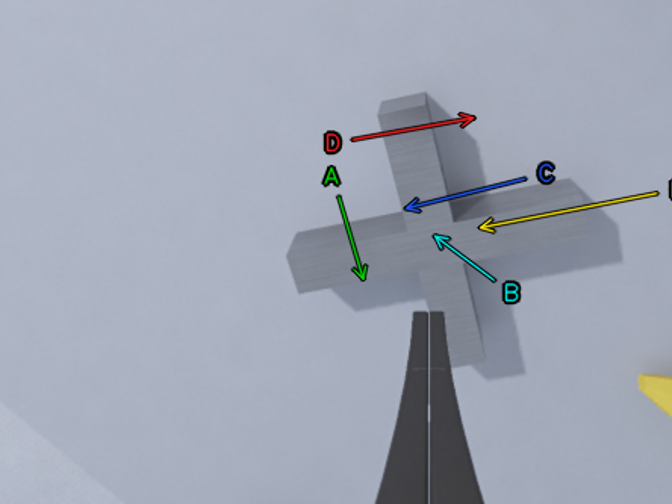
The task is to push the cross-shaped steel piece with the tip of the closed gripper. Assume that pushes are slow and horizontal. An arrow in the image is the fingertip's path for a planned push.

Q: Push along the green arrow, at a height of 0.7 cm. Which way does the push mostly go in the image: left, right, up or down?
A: down

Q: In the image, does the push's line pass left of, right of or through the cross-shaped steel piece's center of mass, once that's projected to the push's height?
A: Left of it

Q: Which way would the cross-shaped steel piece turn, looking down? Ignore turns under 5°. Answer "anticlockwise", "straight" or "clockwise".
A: anticlockwise
